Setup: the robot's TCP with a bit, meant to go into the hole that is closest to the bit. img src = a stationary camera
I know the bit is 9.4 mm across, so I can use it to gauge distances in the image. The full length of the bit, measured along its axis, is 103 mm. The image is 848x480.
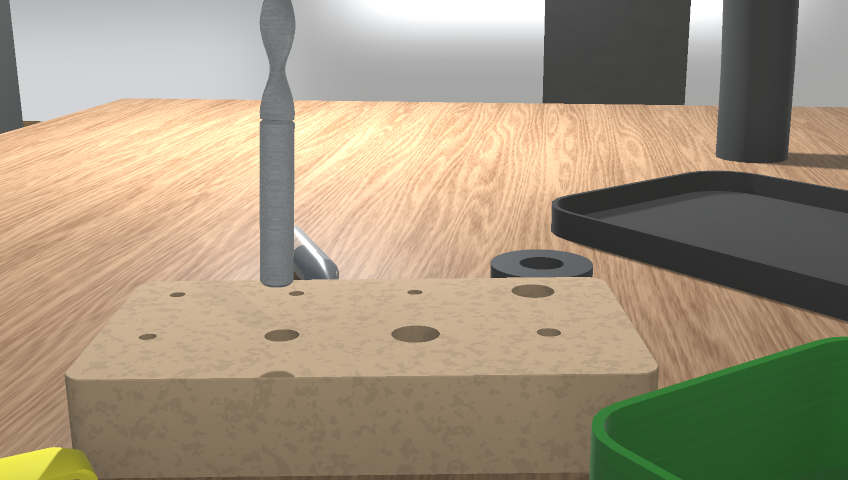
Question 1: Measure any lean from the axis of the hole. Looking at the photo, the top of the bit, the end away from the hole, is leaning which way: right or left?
right
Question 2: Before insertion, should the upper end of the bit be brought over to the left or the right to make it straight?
left
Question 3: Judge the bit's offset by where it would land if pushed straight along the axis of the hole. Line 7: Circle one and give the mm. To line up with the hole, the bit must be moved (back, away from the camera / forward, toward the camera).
Back, away from the camera, 1.4 mm
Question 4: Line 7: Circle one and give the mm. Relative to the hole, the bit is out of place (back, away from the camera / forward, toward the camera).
Forward, toward the camera, 1.4 mm
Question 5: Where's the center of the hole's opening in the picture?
(281, 335)
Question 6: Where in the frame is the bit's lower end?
(276, 283)
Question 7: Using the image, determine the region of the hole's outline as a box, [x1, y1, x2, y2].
[264, 329, 299, 341]
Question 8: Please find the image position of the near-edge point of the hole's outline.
(282, 341)
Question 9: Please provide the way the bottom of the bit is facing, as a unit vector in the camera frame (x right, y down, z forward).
[-0.04, 0.97, 0.24]
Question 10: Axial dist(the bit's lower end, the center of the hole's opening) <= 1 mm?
No
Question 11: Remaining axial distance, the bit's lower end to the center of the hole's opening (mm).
16.1 mm
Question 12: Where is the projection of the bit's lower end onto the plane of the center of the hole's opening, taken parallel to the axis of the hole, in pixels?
(279, 337)
